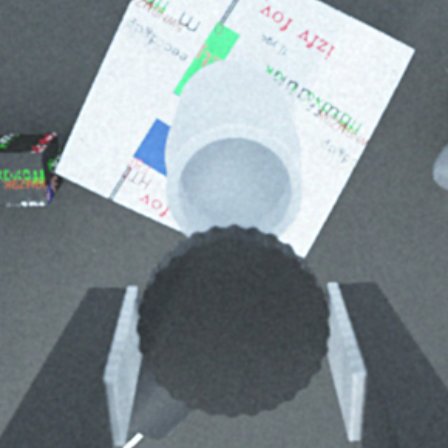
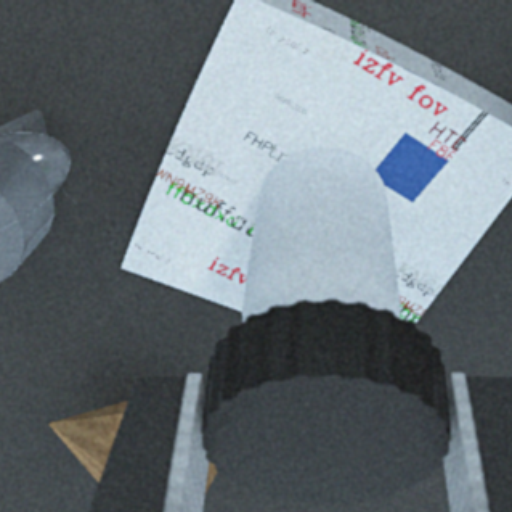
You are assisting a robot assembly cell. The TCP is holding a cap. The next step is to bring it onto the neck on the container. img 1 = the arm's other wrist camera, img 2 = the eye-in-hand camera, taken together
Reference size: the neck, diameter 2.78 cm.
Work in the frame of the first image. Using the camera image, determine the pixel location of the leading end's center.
[232, 310]

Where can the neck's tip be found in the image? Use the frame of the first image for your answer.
[234, 192]

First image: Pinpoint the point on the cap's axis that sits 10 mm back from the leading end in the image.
[233, 328]

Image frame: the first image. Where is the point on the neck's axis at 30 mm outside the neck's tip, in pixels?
[237, 254]

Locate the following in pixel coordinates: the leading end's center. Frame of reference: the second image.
[326, 378]

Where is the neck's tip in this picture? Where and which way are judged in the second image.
[320, 401]

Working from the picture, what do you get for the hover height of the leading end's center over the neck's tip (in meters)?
0.0142

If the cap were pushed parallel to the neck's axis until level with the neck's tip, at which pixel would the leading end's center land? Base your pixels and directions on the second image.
[326, 316]

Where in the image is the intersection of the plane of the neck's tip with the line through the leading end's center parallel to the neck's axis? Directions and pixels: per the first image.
[231, 277]

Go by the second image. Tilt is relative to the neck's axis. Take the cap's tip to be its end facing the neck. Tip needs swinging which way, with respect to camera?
Away from the camera.

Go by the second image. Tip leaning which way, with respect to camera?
Toward the camera.

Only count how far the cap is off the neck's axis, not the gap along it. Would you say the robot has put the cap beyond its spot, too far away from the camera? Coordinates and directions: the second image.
No

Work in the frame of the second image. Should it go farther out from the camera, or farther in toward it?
Farther out from the camera, 19.2 mm.

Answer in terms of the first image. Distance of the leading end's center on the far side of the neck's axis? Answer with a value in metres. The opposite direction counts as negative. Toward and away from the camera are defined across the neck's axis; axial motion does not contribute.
0.0192

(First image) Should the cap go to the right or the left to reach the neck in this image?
The right
